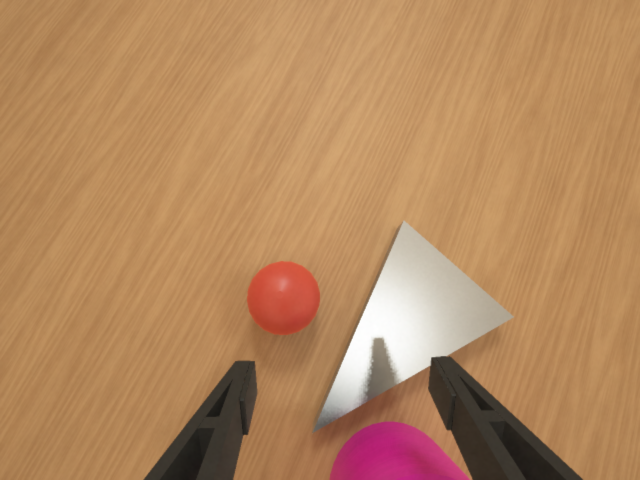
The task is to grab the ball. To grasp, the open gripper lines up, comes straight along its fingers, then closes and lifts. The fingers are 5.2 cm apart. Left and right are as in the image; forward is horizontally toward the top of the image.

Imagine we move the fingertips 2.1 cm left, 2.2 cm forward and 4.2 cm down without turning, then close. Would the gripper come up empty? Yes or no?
Yes
